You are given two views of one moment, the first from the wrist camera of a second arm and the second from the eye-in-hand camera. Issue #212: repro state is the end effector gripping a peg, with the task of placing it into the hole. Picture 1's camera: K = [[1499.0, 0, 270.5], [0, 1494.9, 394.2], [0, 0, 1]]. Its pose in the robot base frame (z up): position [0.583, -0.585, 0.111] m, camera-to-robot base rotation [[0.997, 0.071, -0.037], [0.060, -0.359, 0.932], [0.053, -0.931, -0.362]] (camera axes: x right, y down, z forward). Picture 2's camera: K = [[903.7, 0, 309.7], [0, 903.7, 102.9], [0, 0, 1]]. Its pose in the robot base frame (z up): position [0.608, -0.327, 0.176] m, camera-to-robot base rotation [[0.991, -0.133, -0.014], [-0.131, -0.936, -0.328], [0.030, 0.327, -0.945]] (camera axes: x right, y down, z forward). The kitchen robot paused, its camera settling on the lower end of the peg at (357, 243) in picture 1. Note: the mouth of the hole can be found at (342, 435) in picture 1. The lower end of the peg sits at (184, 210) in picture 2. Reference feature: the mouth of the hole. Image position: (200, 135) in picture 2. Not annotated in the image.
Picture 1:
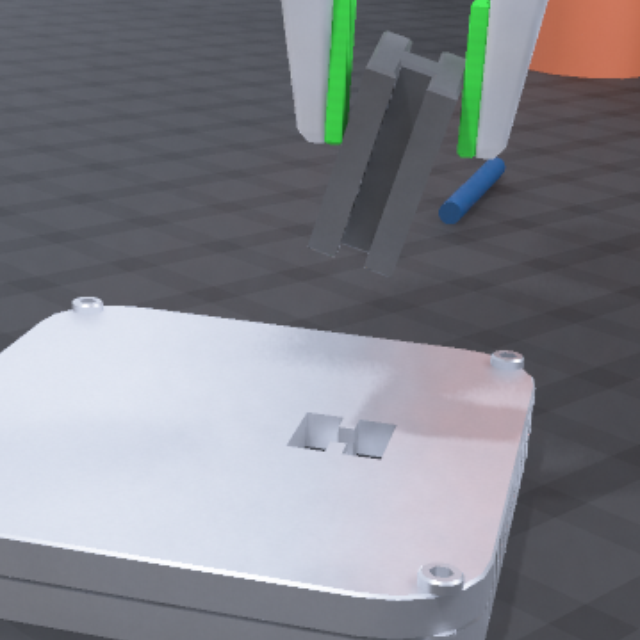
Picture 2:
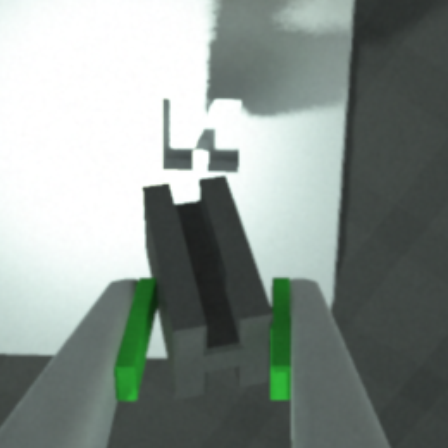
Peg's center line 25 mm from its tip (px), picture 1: (412, 85)
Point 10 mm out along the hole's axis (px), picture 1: (347, 371)
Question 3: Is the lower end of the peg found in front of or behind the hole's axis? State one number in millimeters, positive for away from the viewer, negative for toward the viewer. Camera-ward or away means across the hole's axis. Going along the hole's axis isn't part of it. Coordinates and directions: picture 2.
0.4
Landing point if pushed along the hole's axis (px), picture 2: (201, 138)
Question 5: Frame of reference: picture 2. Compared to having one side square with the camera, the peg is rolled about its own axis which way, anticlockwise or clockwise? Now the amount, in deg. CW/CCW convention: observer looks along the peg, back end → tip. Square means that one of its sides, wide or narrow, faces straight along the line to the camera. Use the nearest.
Clockwise, 10 degrees
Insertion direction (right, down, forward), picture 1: [-0.05, 0.93, 0.36]
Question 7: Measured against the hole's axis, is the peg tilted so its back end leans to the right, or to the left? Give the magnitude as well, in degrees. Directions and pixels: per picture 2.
Right, 18 degrees
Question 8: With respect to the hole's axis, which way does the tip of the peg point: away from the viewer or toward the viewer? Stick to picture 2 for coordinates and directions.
Toward
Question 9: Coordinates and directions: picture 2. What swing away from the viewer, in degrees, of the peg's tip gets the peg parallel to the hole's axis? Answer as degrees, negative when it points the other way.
11
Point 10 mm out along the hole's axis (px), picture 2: (195, 157)
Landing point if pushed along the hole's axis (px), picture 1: (342, 436)
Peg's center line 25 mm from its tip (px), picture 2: (218, 338)
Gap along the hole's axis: 29.2 mm
